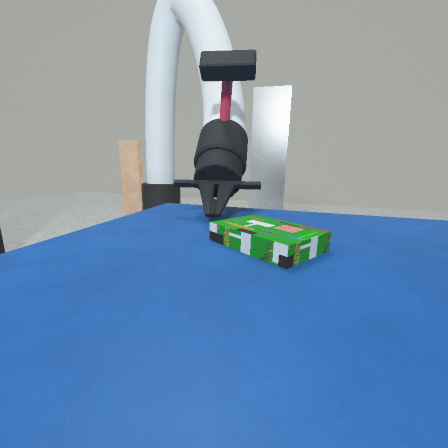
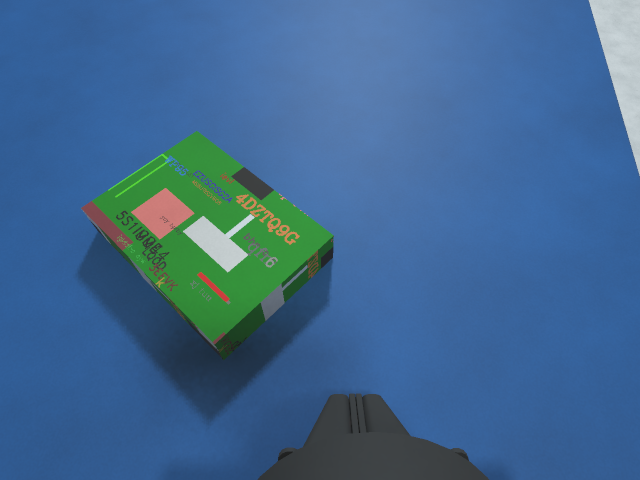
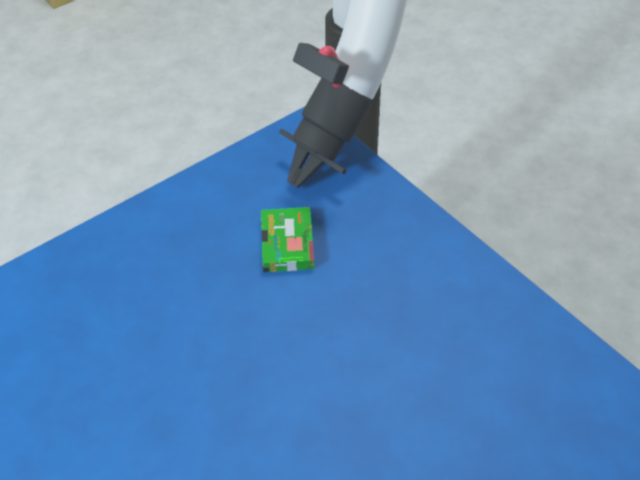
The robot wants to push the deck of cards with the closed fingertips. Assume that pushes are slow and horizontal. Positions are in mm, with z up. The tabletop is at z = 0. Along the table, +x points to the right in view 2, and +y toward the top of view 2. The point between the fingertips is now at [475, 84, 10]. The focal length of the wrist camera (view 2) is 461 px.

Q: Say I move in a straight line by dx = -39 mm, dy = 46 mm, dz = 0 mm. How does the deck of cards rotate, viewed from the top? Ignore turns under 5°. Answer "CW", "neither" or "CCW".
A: neither

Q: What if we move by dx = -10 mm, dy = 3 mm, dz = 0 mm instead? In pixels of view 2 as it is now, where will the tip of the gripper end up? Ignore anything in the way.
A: [323, 391]

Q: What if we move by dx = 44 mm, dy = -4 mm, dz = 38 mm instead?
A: [538, 379]

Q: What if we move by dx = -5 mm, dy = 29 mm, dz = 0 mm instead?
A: [336, 319]
